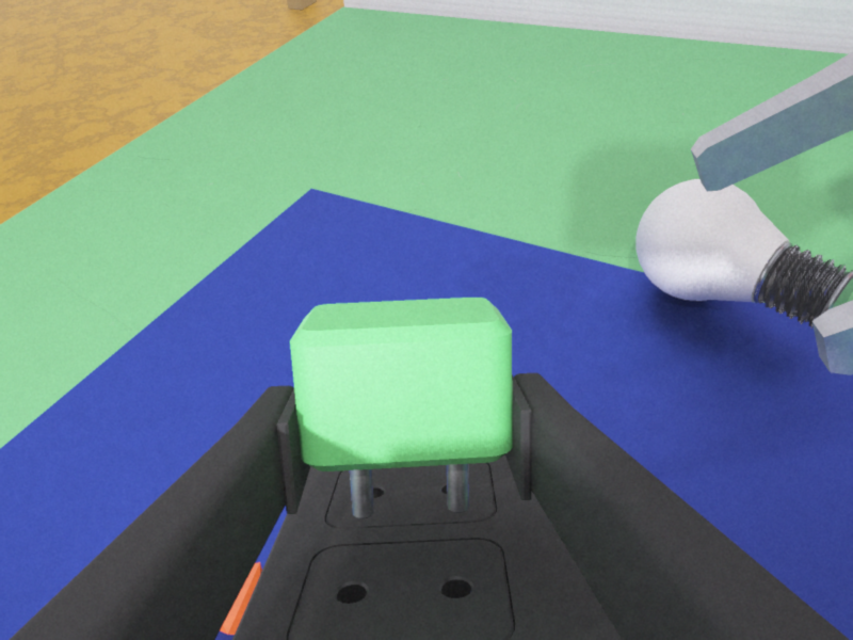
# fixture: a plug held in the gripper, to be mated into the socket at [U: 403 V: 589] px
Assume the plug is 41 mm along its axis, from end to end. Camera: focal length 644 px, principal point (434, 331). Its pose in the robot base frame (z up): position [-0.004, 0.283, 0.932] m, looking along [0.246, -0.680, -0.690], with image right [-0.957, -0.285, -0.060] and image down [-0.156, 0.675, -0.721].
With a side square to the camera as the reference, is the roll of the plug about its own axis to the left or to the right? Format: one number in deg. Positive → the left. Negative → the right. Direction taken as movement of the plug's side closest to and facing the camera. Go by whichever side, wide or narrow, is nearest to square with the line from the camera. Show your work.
Across its tip, its midline runs from (353, 515) to (468, 508)
Square to the camera, that would run from (353, 515) to (468, 507)
So it's rolled about 1° to the left
Answer: 1

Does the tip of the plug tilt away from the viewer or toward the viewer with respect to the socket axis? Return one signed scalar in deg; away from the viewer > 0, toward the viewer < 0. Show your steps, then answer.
If it were straight, the plug would be seen about 60° from end-on
It's seen about 60° from end-on
Its rear end leans 60 - 60 = 0°
Answer: 0

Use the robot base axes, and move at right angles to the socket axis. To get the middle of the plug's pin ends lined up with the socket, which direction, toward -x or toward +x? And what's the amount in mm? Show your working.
Move to the right ≈ -2.6 mm, along [-0.92, -0.39, -0.05]
Move away from the viewer ≈ -14.7 mm, along [0.36, -0.80, -0.48]
x: -2.6 × -0.92 + -14.7 × 0.36 = -2.9 mm
Answer: -x, 2.9 mm

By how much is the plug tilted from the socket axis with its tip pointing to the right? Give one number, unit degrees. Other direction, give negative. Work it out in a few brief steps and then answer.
Tip at (411, 511)
30 mm back along its center line: (403, 368)
If it were straight, that would be at (399, 369)
The difference has a component of 4.2 px to the right
At about 5.32 px/mm, that's 4.2 / 5.32 = 0.8 mm
Its rear end leans asin(0.8 / 30) = 2° that way, so its tip points to the left
Answer: -2

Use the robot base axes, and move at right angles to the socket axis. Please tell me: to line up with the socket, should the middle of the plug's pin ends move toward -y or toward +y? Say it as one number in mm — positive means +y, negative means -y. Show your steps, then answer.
Move to the right ≈ -2.6 mm, along [-0.92, -0.39, -0.05]
Move away from the viewer ≈ -14.7 mm, along [0.36, -0.80, -0.48]
y: -2.6 × -0.39 + -14.7 × -0.8 = 12.8 mm
Answer: 12.8

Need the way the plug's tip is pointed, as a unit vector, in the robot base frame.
[-0.12, 0.47, -0.87]

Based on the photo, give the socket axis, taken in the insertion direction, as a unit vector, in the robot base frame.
[-0.15, 0.46, -0.88]

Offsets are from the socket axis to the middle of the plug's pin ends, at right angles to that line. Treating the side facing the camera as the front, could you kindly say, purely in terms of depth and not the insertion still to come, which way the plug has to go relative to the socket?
Toward the front
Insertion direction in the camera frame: [0.06, 0.96, 0.26]
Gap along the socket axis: 6.9 mm
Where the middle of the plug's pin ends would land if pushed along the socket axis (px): (413, 541)
